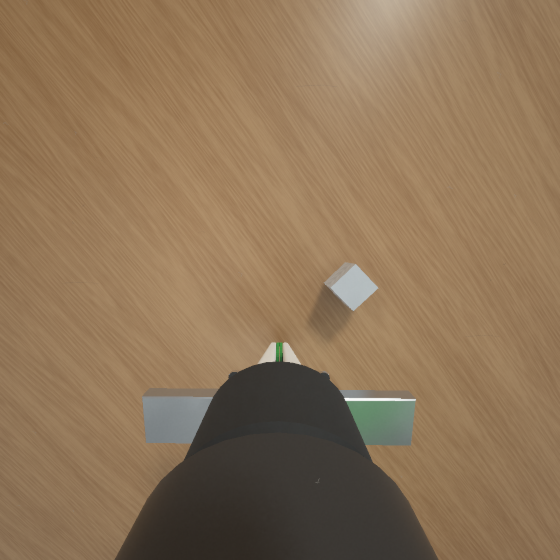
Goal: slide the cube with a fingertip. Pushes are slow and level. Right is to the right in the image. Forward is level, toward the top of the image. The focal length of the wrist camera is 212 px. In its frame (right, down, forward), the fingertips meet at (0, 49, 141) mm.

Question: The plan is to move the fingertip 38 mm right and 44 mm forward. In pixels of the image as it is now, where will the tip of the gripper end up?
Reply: (339, 287)

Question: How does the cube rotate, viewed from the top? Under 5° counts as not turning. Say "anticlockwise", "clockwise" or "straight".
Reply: clockwise

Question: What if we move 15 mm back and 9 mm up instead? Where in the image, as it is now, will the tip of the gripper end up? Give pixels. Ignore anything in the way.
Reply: (279, 382)

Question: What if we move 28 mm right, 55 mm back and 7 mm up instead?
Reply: (322, 437)

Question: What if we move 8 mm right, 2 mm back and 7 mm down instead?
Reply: (291, 351)

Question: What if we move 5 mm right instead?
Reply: (287, 353)
